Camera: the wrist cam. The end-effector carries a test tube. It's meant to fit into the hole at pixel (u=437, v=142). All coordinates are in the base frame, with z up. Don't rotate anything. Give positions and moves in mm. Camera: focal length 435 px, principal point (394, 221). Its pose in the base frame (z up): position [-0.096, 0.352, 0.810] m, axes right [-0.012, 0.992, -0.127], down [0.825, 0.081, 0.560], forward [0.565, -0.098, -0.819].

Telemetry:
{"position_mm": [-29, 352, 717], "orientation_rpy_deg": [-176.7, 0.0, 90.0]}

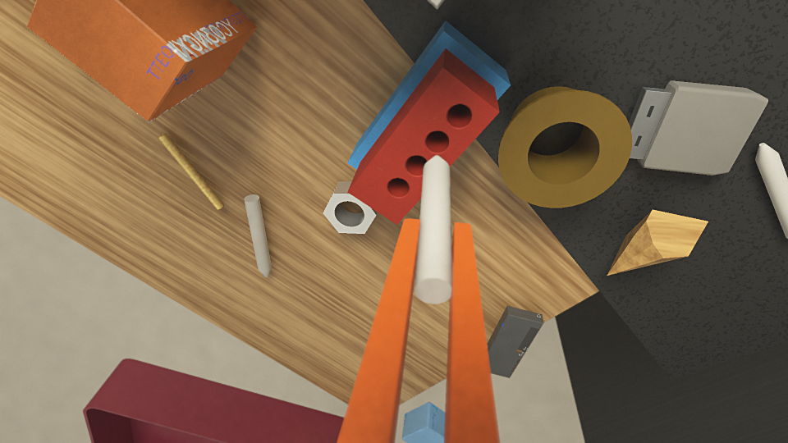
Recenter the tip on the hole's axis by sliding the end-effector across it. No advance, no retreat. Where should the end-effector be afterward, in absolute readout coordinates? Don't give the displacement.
[-24, 351, 717]
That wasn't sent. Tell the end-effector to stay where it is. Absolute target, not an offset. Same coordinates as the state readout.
[-29, 352, 717]
